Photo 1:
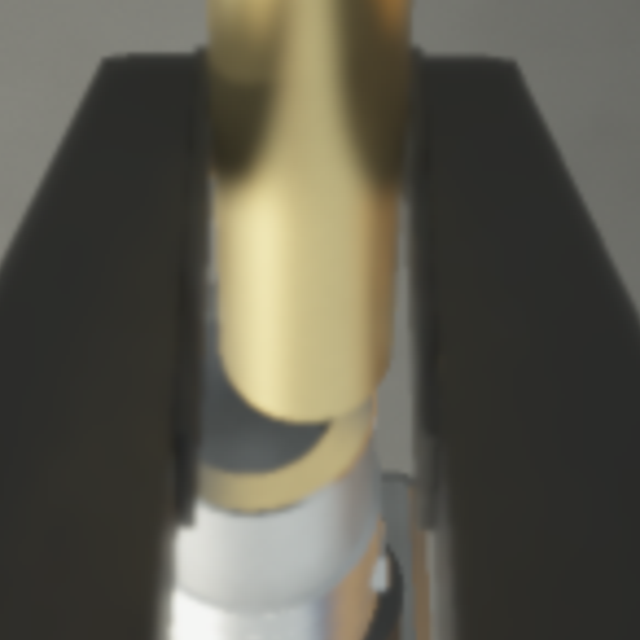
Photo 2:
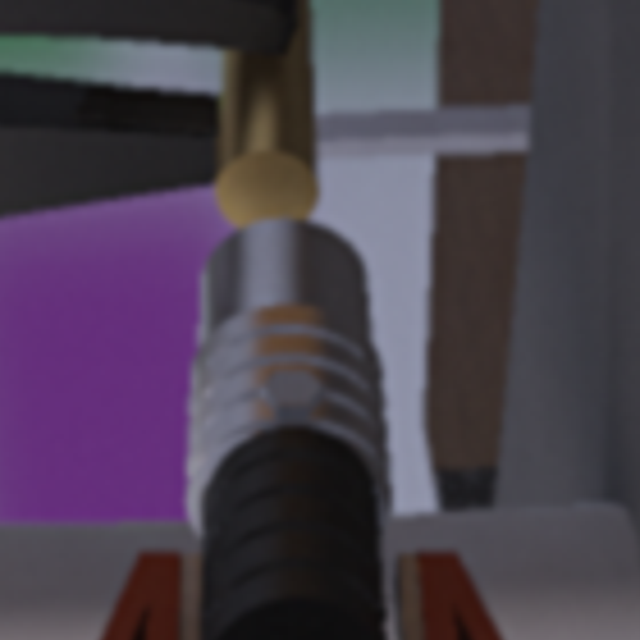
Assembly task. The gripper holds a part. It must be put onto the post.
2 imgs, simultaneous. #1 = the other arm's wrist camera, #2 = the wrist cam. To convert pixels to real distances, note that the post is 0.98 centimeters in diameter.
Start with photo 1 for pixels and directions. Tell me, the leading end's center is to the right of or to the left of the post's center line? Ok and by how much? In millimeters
3.3 mm left

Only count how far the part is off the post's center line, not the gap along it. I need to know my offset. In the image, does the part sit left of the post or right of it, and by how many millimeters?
Left of it, 3.3 mm

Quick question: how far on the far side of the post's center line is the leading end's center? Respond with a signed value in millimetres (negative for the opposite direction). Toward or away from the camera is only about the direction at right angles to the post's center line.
+1.7

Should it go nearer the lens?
Yes

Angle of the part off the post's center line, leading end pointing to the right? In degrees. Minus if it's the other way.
0

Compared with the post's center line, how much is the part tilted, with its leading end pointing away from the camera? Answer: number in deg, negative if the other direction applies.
-1
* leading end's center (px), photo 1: (250, 391)
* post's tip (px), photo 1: (307, 339)
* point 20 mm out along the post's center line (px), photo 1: (306, 493)
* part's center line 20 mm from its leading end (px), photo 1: (254, 530)
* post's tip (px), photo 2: (267, 193)
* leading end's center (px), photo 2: (284, 283)
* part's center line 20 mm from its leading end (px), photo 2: (288, 432)
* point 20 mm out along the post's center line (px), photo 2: (266, 327)
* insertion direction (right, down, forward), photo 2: [0.02, -0.78, 0.63]
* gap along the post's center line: 9.6 mm
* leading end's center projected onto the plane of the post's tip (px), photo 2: (284, 221)
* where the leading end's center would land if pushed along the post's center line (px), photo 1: (248, 313)
